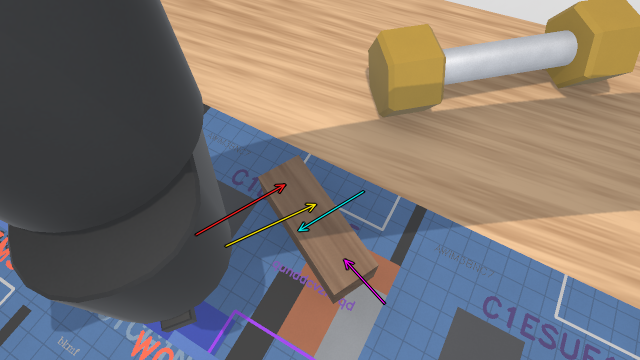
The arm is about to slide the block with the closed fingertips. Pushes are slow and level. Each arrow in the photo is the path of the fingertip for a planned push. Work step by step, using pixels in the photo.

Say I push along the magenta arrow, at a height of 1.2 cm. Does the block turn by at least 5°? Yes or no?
Center of mass: (315, 226)
Path: (384, 303) to (345, 260)
The line of the push goes through the center of mass.
That leaves almost no lever to turn it.
Answer: No
